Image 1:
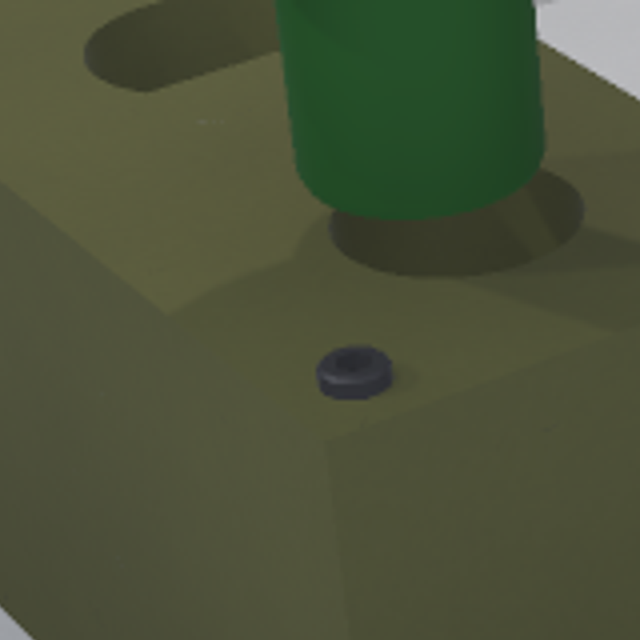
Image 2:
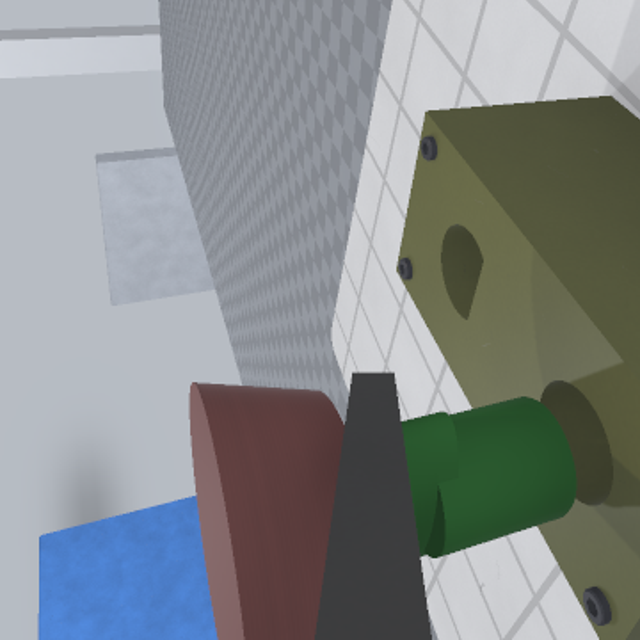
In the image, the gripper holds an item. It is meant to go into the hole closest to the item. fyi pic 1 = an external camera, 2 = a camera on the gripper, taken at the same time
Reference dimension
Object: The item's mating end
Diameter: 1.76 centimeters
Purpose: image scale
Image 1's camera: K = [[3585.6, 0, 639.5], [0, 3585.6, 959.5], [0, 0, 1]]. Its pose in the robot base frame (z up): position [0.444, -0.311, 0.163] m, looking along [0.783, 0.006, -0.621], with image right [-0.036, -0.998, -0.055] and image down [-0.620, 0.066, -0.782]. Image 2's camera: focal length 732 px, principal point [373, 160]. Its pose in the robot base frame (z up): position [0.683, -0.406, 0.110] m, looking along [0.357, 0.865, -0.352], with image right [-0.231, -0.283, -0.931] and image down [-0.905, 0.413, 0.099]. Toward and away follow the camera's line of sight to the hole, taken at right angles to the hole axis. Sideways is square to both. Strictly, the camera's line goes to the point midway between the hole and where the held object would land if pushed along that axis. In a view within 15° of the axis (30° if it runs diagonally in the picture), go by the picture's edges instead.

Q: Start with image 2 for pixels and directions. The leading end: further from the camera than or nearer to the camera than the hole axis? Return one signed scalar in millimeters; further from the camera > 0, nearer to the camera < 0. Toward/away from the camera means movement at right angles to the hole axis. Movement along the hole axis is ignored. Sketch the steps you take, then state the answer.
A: Image 2: leading end at [542, 454], hole at [573, 441]
Image 1: leading end at [422, 164], hole at [456, 217]
Let g be the gap along the axis, d the offset away from image 2's camera, and s the offset downward in image 2
s ≈ 0.6 mm
In image 2 it looks 5.0 mm out along the axis: 0.86 g + 0.51 d = 5.0
In image 1 it looks -2.1 mm across the axis (right is positive): -1.0 d + 0.01 s = -2.1
Solving: g = 4.6 mm, d = 2.1 mm
=> 2.1
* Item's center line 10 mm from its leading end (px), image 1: [408, 30]
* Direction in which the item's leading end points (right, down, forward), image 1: [0.06, 0.78, 0.62]
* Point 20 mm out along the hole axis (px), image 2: [456, 474]
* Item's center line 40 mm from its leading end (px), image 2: [287, 527]
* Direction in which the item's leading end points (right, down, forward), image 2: [0.93, -0.10, 0.35]
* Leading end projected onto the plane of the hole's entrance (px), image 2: [567, 447]
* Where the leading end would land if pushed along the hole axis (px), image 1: [427, 223]
